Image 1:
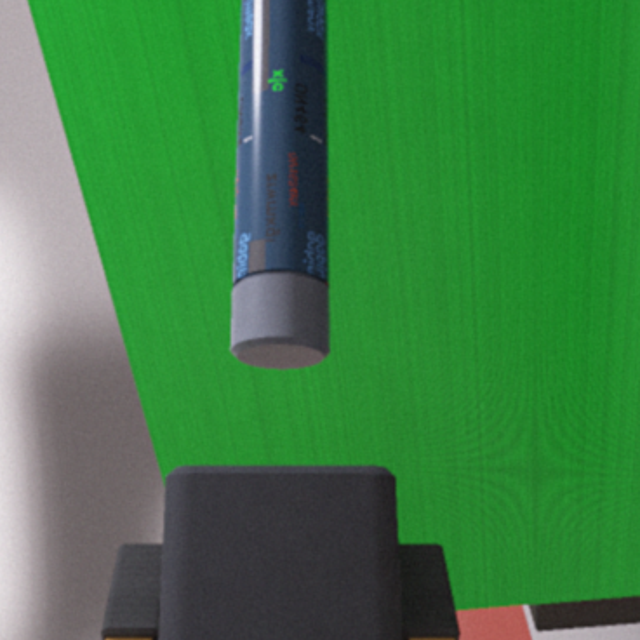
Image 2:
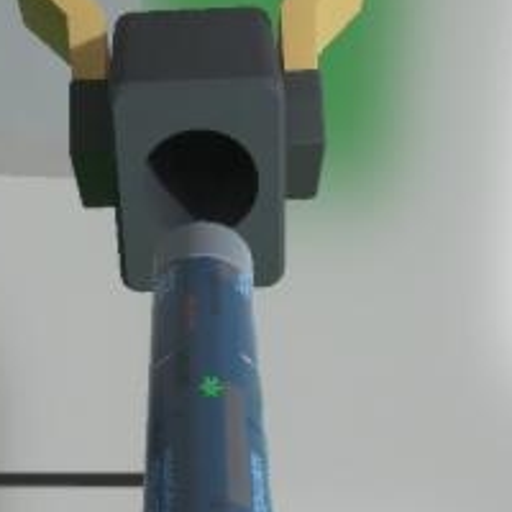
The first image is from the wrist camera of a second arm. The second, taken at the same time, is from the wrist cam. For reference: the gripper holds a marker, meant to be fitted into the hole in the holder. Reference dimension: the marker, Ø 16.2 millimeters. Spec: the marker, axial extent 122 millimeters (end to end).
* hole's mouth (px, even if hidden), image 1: [280, 484]
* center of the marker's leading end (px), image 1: [280, 357]
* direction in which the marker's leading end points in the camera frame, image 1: [-0.01, 0.95, -0.30]
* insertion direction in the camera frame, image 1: [0.00, 0.95, -0.30]
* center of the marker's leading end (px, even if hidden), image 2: [202, 262]
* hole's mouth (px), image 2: [199, 184]
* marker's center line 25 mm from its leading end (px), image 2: [204, 346]
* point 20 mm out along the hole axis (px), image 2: [201, 239]
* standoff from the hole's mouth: 21.0 mm
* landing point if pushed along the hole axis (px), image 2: [200, 204]
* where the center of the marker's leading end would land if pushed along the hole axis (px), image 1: [280, 487]
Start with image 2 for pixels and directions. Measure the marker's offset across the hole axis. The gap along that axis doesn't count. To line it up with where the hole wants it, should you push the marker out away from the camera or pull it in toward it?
Pull in
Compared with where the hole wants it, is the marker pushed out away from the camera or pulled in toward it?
Pushed out
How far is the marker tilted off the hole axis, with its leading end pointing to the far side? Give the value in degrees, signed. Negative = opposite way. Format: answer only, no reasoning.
0
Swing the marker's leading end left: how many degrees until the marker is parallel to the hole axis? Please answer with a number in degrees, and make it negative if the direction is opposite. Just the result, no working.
+1
